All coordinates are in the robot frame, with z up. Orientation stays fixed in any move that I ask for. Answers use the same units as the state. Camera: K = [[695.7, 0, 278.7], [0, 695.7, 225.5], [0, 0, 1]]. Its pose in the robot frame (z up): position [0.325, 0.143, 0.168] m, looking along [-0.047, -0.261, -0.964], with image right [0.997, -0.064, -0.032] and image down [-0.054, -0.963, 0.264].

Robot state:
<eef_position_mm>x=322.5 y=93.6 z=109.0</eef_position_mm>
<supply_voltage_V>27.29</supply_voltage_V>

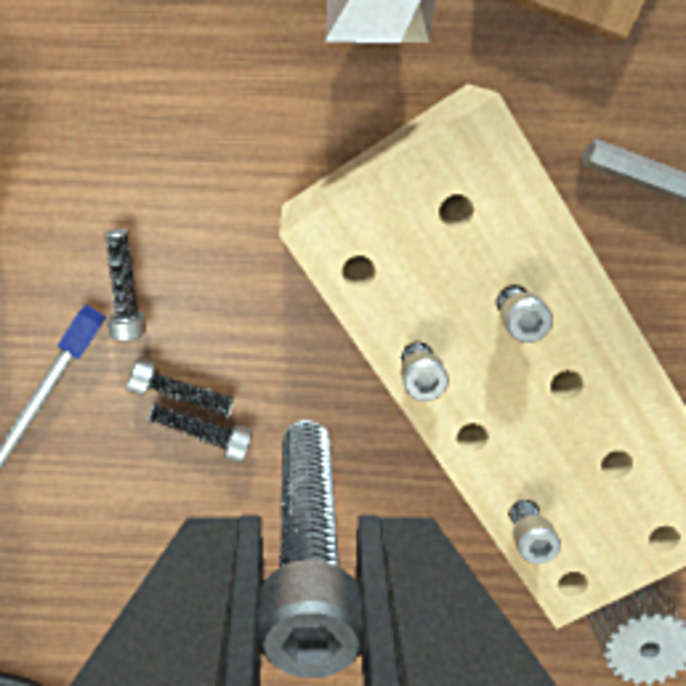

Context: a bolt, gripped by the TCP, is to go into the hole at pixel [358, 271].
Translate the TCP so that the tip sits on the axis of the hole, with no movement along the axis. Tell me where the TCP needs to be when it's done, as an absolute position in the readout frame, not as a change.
x=334.0 y=92.2 z=109.0
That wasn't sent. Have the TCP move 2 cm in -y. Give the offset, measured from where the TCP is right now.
x=0.0 y=-20.0 z=0.0
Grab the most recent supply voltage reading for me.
27.29 V
